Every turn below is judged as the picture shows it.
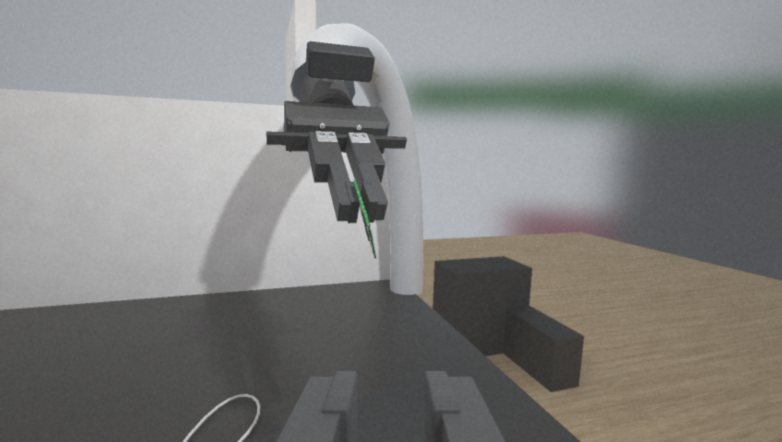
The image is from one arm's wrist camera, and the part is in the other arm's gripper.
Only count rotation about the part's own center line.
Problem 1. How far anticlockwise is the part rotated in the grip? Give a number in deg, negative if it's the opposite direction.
17
